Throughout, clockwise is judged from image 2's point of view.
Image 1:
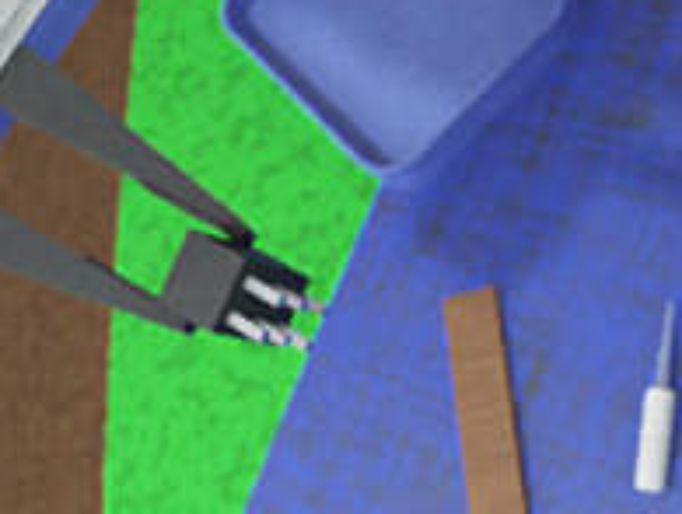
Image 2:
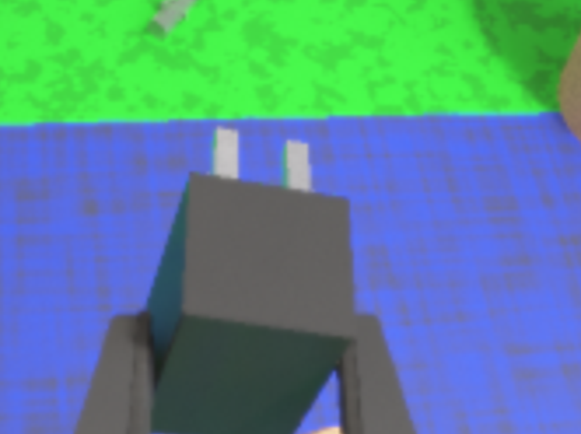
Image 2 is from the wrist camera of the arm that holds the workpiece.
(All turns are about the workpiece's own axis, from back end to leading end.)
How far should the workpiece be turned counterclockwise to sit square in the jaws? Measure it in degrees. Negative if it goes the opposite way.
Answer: +14
